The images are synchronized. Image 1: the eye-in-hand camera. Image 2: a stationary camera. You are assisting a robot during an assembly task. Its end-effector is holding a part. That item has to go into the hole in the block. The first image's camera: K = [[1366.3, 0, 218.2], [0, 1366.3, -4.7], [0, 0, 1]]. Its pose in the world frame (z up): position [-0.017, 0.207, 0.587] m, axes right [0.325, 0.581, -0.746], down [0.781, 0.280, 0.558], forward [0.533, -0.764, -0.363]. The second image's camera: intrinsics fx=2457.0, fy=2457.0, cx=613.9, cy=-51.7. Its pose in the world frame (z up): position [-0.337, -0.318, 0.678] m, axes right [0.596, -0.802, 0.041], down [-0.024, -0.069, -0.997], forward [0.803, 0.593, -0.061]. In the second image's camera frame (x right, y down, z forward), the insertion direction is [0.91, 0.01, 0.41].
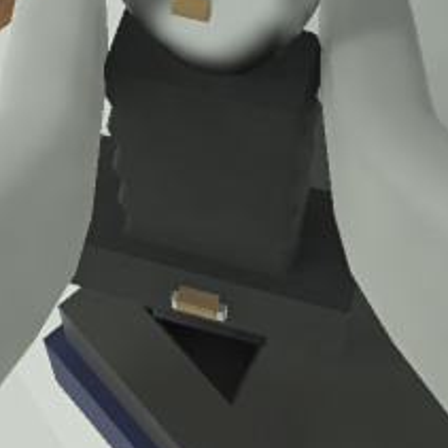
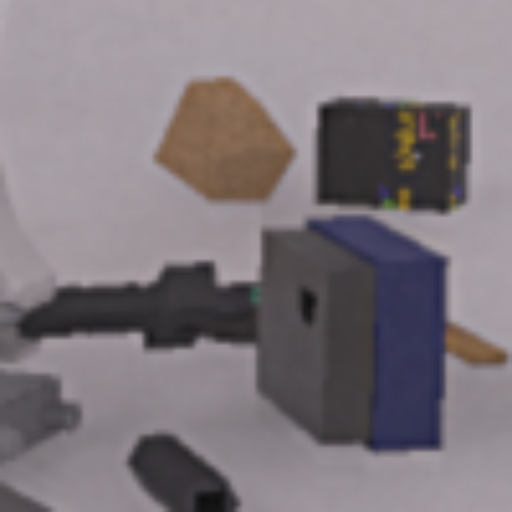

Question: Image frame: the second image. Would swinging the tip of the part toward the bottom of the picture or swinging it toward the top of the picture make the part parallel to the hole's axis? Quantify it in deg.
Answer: 0 degrees

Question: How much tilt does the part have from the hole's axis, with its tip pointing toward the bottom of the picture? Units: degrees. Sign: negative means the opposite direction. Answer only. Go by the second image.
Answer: 0

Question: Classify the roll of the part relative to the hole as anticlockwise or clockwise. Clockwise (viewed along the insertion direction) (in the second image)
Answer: anticlockwise

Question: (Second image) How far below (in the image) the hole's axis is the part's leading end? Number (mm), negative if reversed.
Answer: -1

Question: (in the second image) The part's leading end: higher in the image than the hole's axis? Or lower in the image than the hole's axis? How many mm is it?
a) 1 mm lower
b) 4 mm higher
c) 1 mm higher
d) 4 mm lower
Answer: c

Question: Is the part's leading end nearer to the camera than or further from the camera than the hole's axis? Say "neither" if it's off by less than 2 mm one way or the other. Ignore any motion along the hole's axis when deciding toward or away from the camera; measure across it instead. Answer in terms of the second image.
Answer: neither
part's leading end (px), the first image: (217, 305)
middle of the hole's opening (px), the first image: (213, 331)
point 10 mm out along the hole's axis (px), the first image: (213, 301)
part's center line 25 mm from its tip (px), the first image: (215, 212)
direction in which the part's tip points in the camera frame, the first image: [0.01, 0.54, 0.84]
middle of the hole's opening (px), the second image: (307, 307)
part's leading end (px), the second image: (248, 303)
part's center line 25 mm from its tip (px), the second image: (147, 308)
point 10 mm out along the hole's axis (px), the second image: (268, 308)
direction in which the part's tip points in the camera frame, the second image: [0.91, 0.02, 0.41]
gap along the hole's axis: 14 mm
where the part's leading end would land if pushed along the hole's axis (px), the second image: (305, 301)
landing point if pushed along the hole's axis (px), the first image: (217, 348)

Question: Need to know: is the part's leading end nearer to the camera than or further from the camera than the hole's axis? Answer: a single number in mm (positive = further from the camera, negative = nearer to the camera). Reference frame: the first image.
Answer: -2

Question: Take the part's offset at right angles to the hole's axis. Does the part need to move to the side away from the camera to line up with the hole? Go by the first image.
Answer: Yes
